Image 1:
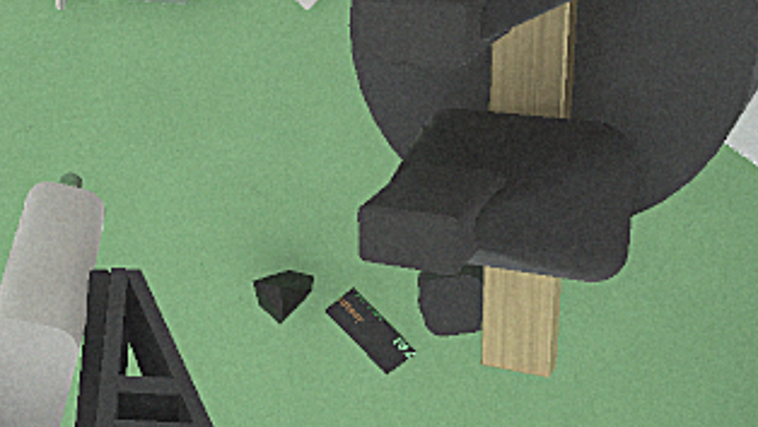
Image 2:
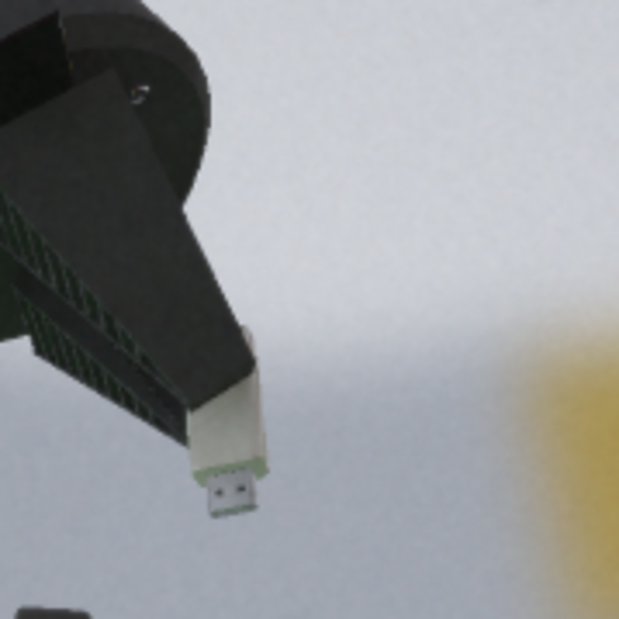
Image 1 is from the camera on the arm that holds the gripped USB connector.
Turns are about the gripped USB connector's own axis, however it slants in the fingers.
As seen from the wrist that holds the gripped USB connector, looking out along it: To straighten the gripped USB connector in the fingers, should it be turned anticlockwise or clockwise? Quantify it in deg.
12° anticlockwise

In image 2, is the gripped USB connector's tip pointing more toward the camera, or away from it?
Toward

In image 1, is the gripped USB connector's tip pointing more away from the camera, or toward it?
Away
